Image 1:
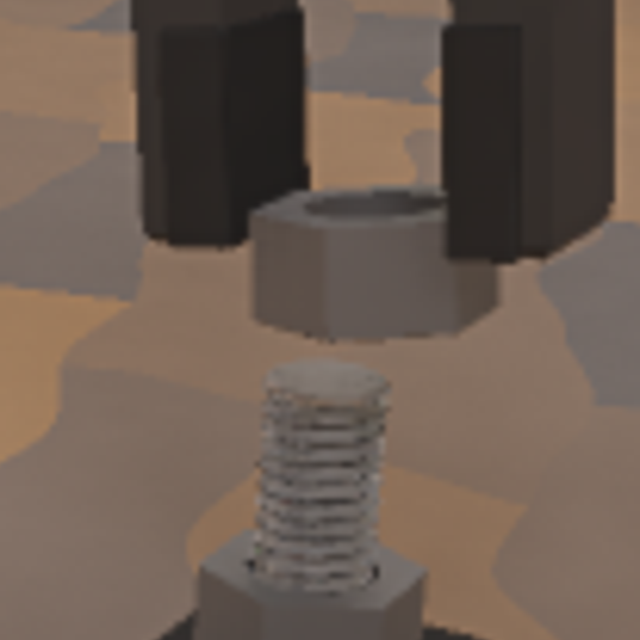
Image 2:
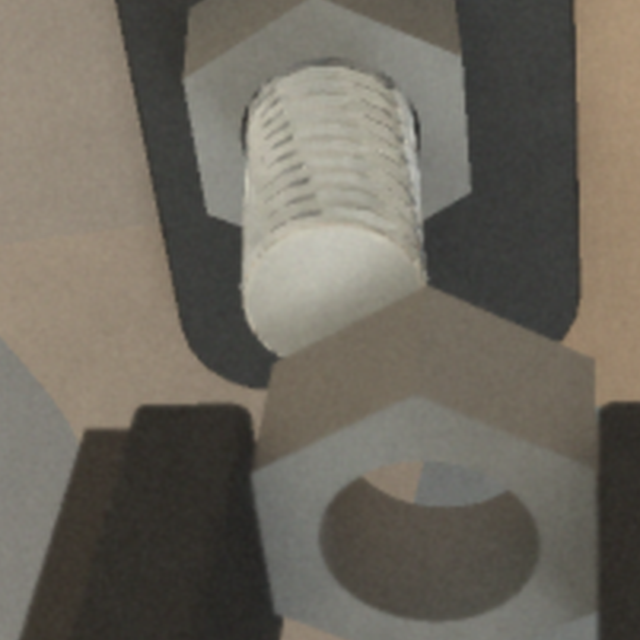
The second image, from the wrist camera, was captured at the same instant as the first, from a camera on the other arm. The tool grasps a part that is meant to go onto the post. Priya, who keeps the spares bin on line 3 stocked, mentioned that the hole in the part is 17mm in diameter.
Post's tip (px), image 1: (327, 378)
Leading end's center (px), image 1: (376, 315)
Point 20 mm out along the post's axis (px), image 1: (339, 224)
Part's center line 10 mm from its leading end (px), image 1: (375, 234)
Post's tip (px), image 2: (335, 303)
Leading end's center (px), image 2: (439, 430)
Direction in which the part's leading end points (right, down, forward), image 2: [0.03, -0.66, 0.75]
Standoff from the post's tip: 11 mm
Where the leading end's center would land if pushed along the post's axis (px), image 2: (432, 346)
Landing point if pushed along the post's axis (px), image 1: (369, 401)
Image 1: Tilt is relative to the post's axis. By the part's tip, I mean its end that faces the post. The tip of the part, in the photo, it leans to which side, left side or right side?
right
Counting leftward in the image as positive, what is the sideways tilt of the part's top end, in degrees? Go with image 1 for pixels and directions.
6°
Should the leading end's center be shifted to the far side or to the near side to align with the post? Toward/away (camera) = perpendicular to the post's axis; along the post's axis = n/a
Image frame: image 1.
Far side
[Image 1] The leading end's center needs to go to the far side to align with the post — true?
Yes
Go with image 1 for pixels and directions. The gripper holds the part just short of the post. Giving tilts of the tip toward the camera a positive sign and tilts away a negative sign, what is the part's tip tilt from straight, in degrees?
+3°
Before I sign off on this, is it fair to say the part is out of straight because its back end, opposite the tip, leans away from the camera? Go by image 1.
Yes
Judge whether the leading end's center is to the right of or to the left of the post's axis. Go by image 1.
Right
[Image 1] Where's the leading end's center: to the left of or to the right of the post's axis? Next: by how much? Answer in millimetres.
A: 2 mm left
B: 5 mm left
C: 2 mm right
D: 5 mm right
D
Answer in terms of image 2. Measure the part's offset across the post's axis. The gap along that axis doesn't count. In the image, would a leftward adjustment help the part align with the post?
Yes
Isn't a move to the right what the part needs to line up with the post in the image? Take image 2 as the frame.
No
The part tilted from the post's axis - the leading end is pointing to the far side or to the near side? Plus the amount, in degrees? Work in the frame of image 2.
1 deg to the far side
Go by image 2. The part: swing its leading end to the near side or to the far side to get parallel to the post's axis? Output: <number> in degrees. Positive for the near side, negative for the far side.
1
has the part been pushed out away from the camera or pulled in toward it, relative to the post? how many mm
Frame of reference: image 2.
pushed out away from the camera, 5 mm
